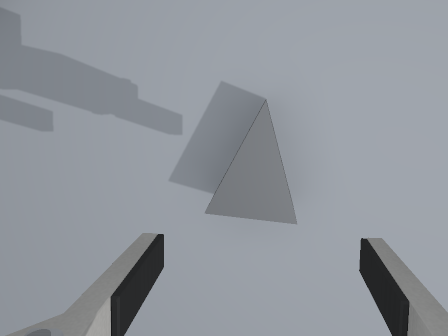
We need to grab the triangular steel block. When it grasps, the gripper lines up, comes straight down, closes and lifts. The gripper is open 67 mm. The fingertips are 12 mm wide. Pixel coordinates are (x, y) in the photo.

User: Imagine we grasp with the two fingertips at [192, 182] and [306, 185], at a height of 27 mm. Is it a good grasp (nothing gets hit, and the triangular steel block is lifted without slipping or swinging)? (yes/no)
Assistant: yes
